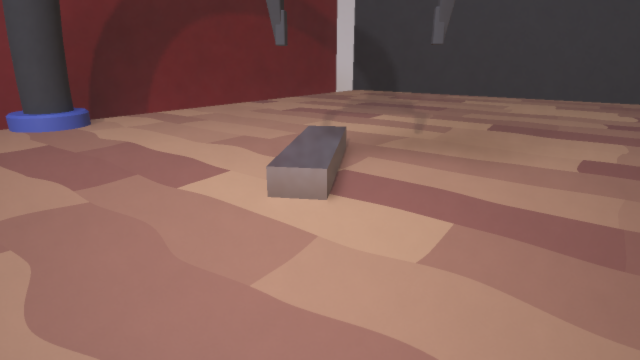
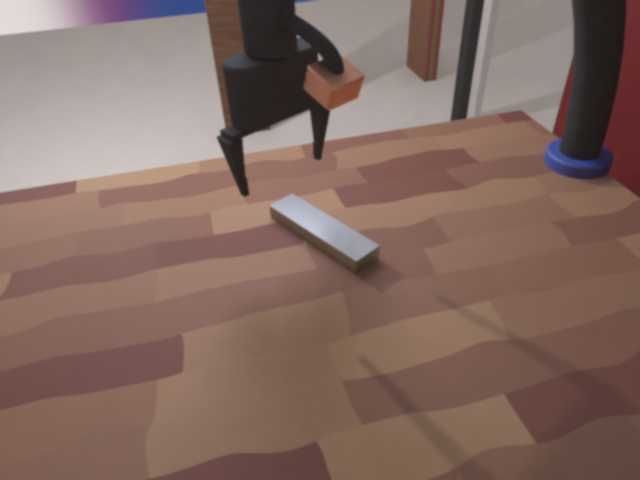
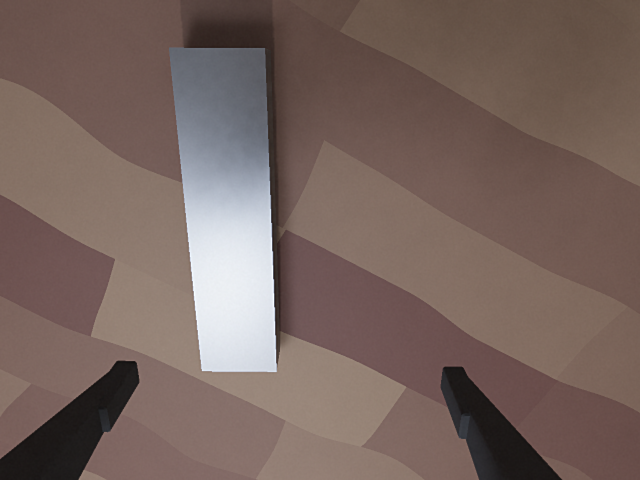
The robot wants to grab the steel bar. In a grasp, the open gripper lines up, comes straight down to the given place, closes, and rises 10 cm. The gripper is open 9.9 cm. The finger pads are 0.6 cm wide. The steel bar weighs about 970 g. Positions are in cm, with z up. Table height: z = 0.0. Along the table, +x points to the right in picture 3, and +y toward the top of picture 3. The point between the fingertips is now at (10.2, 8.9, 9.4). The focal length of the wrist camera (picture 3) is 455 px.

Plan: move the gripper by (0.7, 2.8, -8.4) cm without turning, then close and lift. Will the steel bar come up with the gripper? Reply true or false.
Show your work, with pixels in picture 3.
Open fingertips: (213, 214) and (420, 217)
Their height above the table: 1.0 cm
Way in: a finger hits the steel bar at (205, 212).
Answer: false
